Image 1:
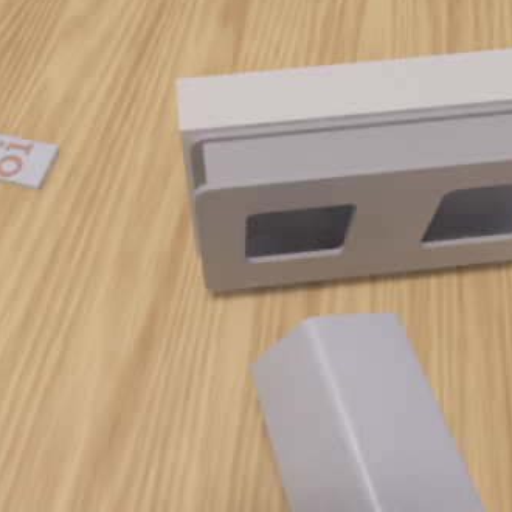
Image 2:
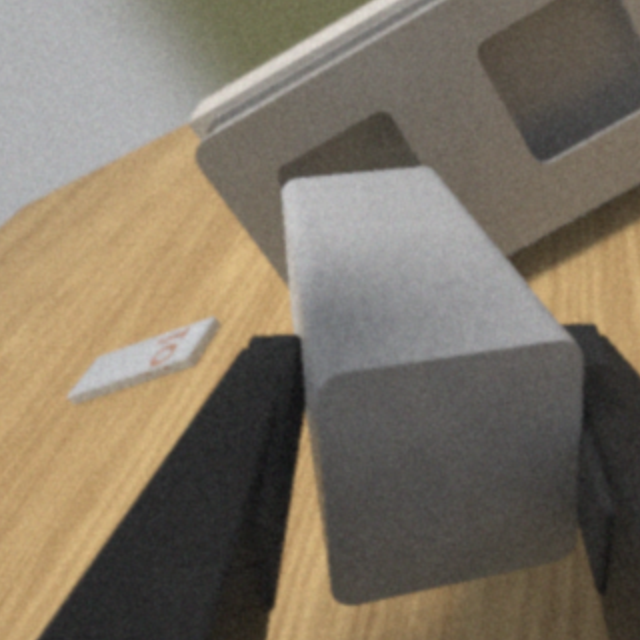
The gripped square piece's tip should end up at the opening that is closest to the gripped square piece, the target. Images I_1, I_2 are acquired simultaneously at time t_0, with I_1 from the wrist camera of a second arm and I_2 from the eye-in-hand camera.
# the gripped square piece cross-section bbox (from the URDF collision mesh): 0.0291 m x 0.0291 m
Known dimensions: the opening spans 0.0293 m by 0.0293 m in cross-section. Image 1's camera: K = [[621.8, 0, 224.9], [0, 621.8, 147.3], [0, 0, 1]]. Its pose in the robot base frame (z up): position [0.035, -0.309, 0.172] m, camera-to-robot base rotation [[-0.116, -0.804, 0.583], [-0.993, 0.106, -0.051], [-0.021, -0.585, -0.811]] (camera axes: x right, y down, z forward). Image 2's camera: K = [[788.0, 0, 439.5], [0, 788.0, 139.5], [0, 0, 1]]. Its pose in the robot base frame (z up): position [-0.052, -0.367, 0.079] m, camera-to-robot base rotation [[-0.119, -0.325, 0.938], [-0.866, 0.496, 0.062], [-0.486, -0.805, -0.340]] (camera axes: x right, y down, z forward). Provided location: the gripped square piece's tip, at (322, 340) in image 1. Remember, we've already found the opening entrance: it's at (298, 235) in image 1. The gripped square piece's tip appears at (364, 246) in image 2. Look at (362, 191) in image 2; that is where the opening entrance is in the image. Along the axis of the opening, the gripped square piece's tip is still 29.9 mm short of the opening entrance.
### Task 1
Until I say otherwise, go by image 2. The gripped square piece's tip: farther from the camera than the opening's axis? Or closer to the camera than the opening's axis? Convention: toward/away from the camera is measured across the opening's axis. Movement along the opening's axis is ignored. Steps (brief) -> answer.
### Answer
Image 2: tip at (364, 246), opening at (362, 191)
Image 1: tip at (322, 340), opening at (298, 235)
Let g be the gap along the axis, d the offset away from image 2's camera, and s the offset to the right in image 2
s ≈ 0.0 mm
In image 2 it looks 10.2 mm out along the axis: 0.39 g + 0.92 d = 10.2
In image 1 it looks 26.1 mm out along the axis: 0.89 g + 0.35 d + 0.28 s = 26.1
Solving: g = 30.0 mm, d = -1.6 mm
Final answer: closer
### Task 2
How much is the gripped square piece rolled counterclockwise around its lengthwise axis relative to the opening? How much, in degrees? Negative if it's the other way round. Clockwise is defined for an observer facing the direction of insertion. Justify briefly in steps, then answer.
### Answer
Across its tip, its midline runs from (286, 255) to (439, 237)
Matched to the opening, that would run from (299, 288) to (429, 204)
So it's rolled about 29° clockwise
Final answer: -29
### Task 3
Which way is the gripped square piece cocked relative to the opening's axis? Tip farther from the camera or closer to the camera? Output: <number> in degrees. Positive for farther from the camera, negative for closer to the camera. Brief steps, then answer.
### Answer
Tip at (364, 246)
50 mm back along its center line: (423, 390)
If it were straight, that would be at (371, 422)
The difference has a component of 25.4 px closer to the camera
At about 6.41 px/mm, that's 25.4 / 6.41 = 4.0 mm
Its rear end leans asin(4.0 / 50) = 5° that way, so its tip points farther from the camera
Final answer: +5
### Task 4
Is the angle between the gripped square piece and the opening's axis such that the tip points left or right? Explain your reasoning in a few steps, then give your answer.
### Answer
Tip at (364, 246)
50 mm back along its center line: (423, 390)
If it were straight, that would be at (371, 422)
The difference has a component of 52.6 px right
At about 7.73 px/mm, that's 52.6 / 7.73 = 6.8 mm
Its rear end leans asin(6.8 / 50) = 8° that way, so its tip points left
Final answer: left
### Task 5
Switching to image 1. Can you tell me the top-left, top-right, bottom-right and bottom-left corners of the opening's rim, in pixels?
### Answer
(245, 214), (358, 203), (343, 253), (245, 264)
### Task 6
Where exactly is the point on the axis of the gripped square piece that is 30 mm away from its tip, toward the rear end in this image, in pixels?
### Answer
(370, 471)
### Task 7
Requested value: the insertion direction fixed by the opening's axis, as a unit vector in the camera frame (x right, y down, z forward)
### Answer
[-0.10, -0.81, 0.58]
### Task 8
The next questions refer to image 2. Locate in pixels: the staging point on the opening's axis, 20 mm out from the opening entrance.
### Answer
(364, 230)
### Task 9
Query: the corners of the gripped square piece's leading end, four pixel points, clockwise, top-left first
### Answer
(280, 180), (437, 165), (441, 305), (292, 326)
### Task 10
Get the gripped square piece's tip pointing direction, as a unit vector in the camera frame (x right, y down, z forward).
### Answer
[-0.24, -0.25, 0.94]
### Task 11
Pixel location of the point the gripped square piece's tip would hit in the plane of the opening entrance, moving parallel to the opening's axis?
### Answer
(362, 185)
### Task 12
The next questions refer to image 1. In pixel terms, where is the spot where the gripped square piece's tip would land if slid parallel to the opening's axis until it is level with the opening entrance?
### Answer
(301, 233)
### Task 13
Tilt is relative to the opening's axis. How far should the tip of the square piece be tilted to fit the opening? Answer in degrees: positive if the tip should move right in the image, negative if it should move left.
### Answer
+9°
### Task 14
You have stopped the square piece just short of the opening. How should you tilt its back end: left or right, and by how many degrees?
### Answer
Left, 9°
